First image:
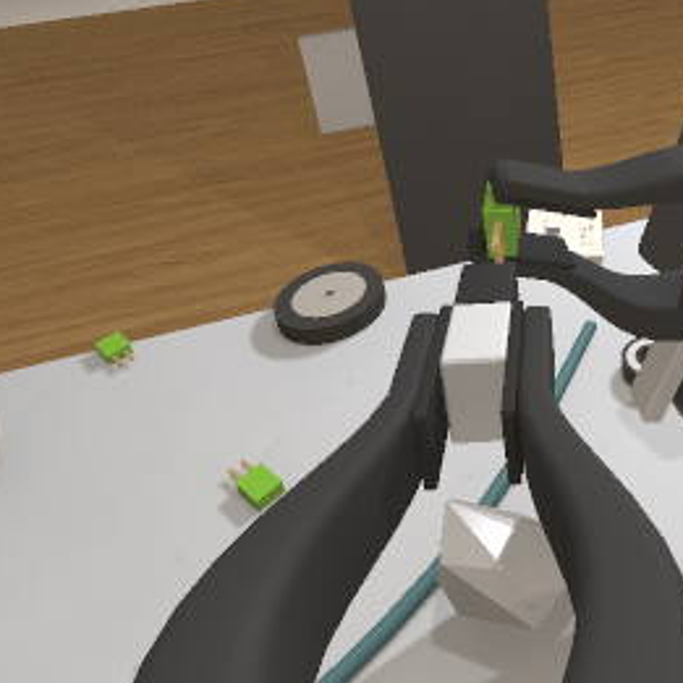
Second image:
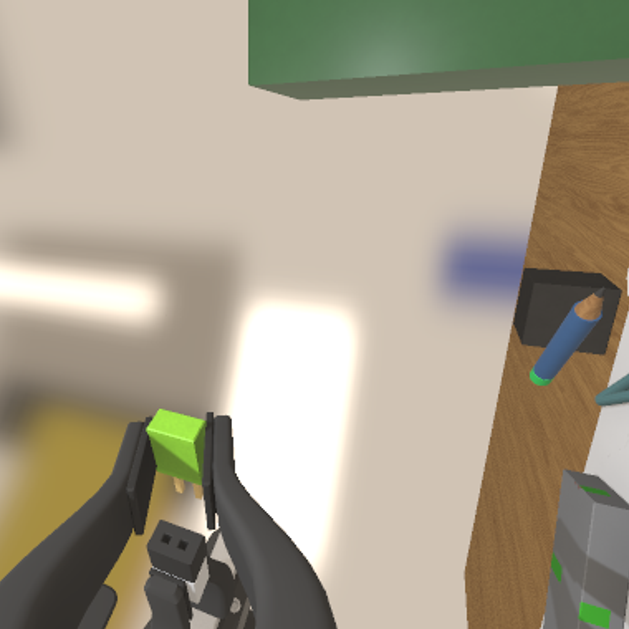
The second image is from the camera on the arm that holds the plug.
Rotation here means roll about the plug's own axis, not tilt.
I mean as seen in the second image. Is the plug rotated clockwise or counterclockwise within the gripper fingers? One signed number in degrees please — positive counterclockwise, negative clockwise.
-23

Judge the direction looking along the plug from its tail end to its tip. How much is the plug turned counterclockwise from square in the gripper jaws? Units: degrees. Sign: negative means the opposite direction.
-23

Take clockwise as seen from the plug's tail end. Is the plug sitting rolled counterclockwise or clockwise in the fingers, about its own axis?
Clockwise

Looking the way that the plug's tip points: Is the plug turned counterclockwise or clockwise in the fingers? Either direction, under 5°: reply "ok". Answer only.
Clockwise
